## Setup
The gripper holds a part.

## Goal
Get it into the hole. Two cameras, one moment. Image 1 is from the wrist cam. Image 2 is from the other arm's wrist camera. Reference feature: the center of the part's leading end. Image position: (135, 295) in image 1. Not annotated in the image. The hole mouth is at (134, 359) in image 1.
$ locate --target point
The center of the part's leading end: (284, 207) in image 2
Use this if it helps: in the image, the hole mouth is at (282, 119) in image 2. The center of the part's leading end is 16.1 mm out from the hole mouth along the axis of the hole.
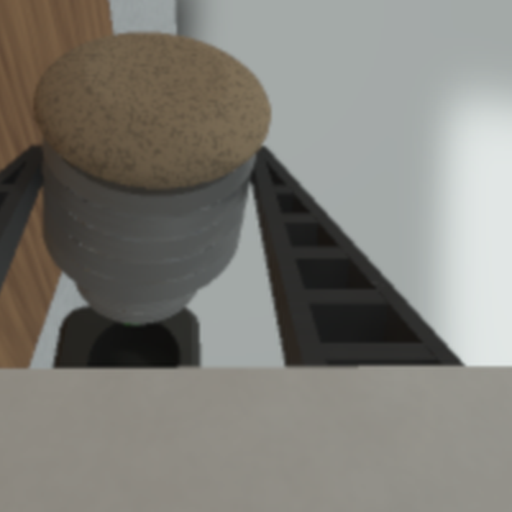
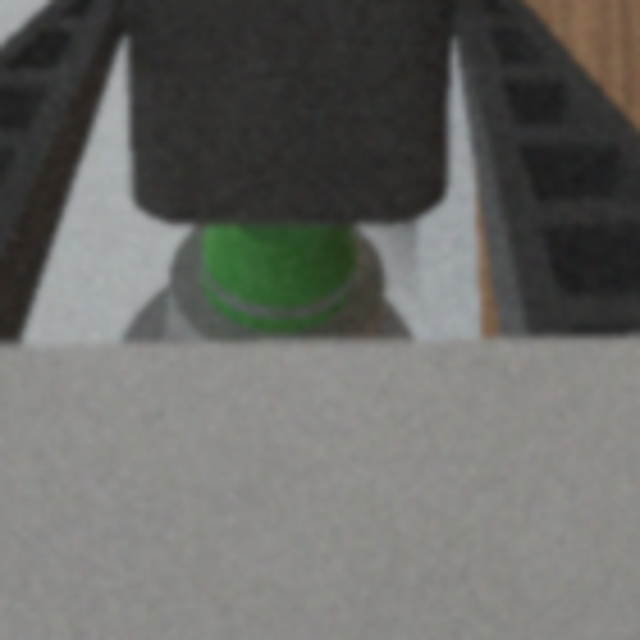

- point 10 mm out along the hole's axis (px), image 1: (133, 333)
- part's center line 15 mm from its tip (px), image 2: (276, 302)
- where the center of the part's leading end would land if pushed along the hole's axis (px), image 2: (283, 96)
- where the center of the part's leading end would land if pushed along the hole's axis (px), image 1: (136, 339)

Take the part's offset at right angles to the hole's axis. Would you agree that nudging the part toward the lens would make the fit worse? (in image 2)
No

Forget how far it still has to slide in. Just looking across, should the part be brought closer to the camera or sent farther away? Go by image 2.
closer

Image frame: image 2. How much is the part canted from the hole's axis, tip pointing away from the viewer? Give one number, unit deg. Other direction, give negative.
-2.2

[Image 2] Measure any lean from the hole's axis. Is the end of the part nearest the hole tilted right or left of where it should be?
right

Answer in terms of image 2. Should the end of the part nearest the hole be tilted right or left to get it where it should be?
left
